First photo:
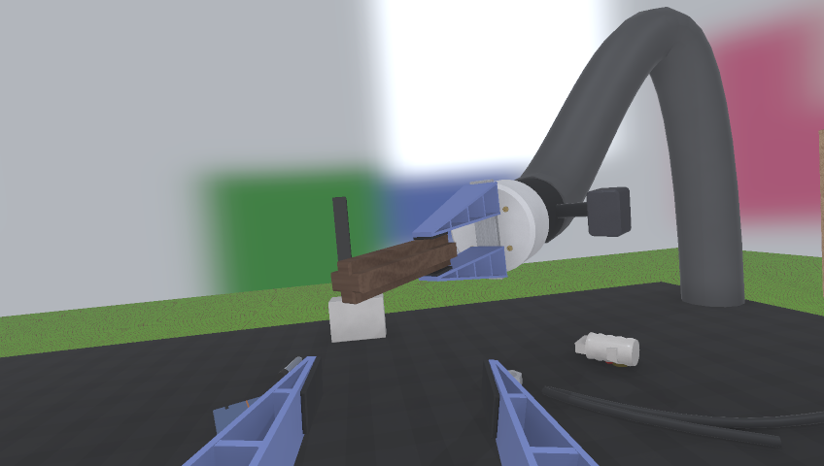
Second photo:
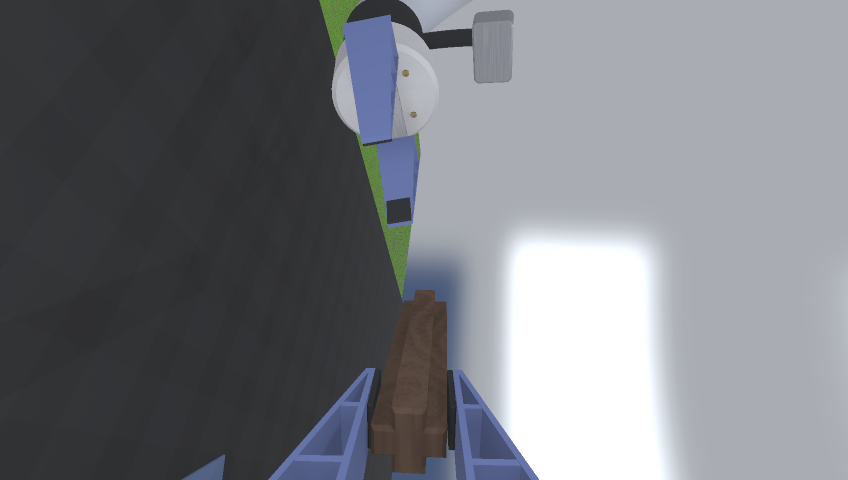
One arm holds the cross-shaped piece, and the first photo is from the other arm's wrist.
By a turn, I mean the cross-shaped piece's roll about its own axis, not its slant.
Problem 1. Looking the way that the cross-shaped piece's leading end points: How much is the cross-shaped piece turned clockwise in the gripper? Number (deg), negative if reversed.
0.0

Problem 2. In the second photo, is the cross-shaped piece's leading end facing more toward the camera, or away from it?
Away
